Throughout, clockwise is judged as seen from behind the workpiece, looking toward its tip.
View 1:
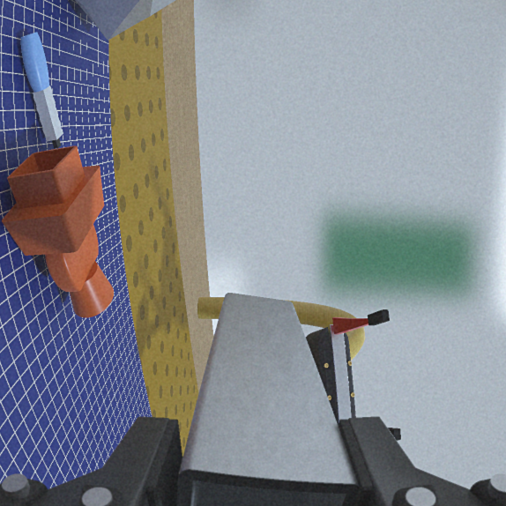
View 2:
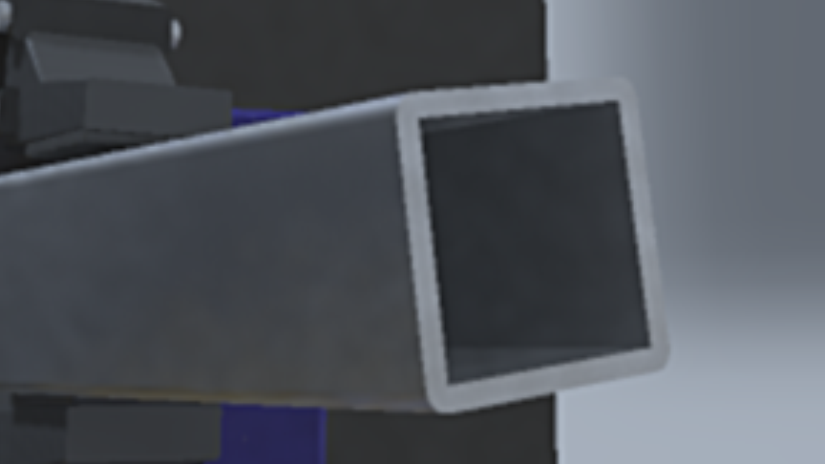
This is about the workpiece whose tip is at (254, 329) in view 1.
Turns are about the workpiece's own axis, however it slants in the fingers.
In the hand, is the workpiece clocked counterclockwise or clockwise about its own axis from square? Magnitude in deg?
clockwise, 9°
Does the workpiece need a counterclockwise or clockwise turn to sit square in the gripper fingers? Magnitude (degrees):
counterclockwise, 9°
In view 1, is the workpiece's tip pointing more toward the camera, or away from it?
away
